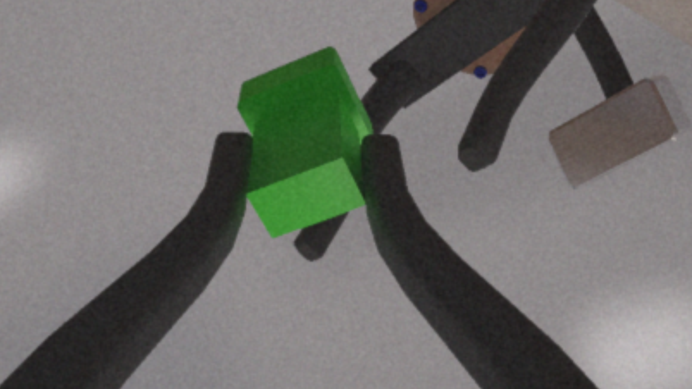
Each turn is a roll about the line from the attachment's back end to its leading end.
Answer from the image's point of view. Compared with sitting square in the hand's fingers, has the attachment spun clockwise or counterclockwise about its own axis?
Counterclockwise

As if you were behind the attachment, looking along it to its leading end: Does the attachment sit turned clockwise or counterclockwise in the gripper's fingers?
Counterclockwise

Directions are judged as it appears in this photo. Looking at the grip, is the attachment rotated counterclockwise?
Yes

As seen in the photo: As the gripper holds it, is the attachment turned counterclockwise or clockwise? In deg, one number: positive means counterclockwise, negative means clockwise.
+25
